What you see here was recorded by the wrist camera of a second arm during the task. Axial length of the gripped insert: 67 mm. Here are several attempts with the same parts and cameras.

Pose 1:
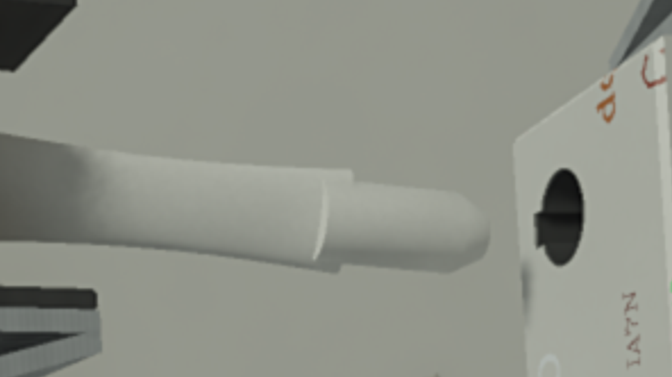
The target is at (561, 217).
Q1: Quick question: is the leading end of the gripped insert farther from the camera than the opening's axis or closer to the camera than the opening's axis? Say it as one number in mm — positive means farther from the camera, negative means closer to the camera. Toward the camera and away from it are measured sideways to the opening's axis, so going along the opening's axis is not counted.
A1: +3.3
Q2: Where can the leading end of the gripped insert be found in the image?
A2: (480, 236)
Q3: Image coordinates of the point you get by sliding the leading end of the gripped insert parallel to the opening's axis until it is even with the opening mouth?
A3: (545, 235)
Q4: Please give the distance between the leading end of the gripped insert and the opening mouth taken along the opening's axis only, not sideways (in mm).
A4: 7.2

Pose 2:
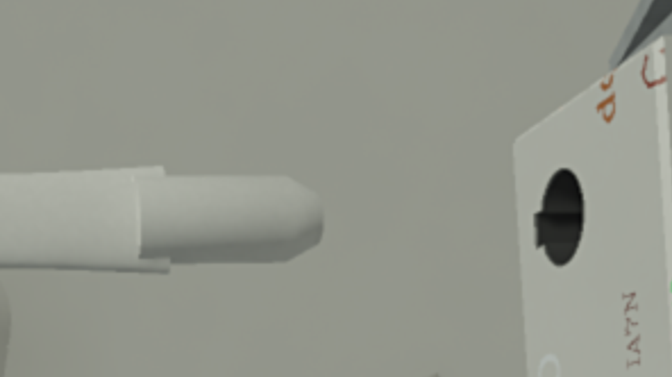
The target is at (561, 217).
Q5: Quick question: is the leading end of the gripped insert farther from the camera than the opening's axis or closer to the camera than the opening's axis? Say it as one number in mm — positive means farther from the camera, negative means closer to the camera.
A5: 0.0
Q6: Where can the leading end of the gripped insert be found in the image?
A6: (316, 219)
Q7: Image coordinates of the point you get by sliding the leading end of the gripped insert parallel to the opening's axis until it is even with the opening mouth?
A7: (561, 217)
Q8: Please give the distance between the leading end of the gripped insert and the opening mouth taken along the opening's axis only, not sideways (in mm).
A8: 25.4

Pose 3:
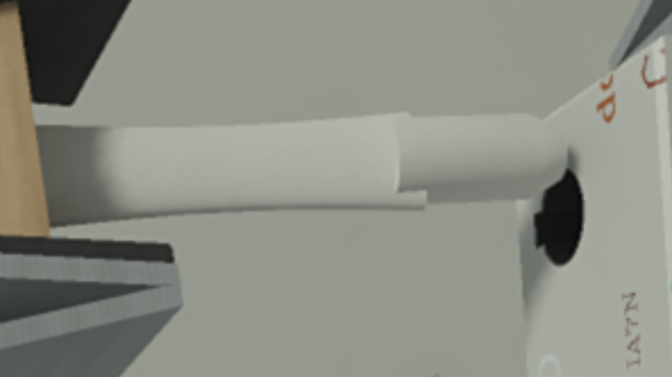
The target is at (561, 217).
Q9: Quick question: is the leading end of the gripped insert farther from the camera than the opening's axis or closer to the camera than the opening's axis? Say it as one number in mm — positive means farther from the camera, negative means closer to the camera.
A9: -2.1
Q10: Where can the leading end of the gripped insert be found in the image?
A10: (555, 155)
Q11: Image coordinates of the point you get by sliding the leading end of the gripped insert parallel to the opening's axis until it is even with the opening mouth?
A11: (575, 156)
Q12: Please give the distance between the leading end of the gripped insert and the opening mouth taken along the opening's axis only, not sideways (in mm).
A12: 2.0

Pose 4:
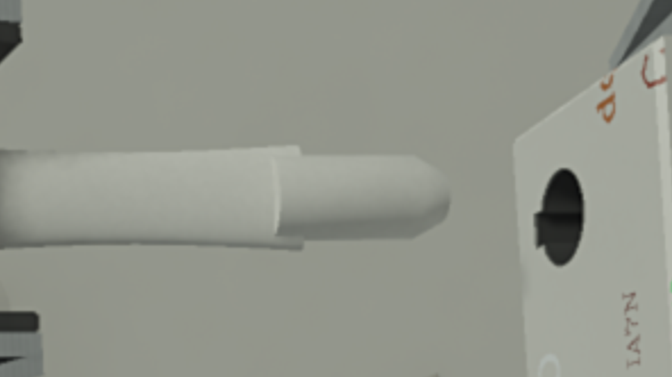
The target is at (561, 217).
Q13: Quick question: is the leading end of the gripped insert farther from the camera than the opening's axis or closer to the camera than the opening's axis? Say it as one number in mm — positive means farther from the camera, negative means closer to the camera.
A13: +2.5
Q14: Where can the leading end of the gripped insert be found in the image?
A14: (441, 197)
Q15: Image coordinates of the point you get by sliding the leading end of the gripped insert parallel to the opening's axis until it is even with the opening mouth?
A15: (551, 197)
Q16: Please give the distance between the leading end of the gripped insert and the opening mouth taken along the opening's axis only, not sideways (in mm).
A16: 11.8

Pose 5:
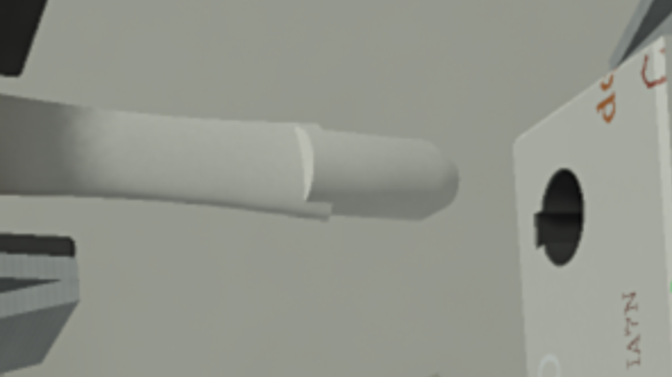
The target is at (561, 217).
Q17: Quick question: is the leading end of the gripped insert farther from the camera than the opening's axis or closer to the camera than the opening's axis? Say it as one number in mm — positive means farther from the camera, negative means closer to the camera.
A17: +7.9
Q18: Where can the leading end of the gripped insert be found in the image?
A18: (445, 183)
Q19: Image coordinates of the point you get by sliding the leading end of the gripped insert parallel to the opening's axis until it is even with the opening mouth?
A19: (527, 183)
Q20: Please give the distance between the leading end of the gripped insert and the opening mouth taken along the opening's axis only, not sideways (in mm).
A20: 9.1

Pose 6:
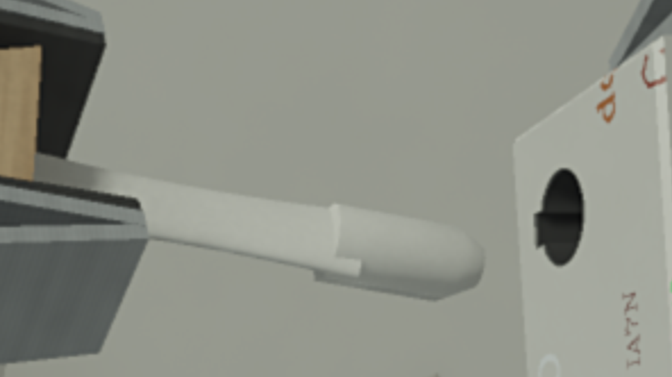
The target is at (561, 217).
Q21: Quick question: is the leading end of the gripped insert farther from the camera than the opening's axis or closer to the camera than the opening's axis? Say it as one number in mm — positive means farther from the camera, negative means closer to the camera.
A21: +19.1
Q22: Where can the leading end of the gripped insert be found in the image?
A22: (476, 267)
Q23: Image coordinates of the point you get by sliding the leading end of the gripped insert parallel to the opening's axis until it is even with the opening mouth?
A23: (481, 266)
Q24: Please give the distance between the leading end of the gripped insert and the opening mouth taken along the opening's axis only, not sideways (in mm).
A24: 0.6

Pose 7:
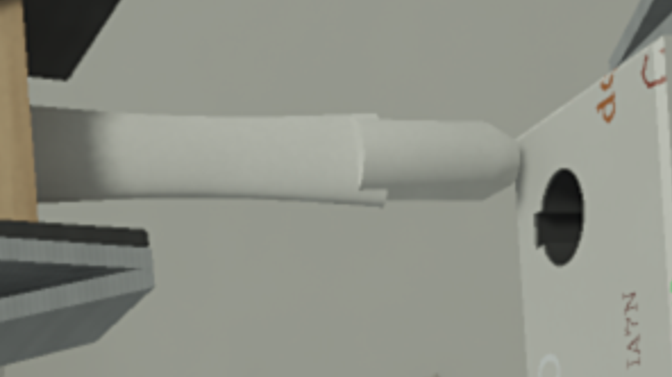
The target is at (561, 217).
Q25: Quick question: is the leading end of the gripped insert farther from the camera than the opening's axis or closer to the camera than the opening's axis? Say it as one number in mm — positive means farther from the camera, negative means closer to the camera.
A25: +10.3
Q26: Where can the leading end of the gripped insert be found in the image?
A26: (509, 162)
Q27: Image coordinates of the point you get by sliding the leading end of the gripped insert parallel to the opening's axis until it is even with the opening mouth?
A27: (518, 162)
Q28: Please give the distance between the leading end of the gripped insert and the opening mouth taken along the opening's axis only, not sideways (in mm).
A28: 1.0

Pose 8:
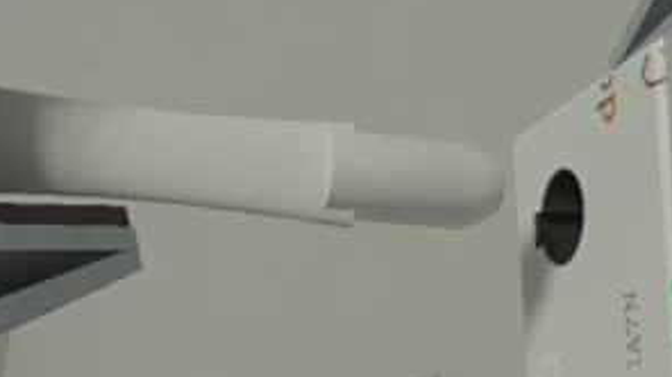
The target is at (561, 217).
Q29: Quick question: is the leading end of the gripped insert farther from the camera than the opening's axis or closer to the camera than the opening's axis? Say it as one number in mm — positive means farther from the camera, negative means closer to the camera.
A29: -2.1
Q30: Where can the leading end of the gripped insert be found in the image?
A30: (495, 190)
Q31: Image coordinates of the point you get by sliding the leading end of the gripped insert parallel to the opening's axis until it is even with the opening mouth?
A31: (573, 190)
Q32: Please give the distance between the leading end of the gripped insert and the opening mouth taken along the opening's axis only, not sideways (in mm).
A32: 8.2
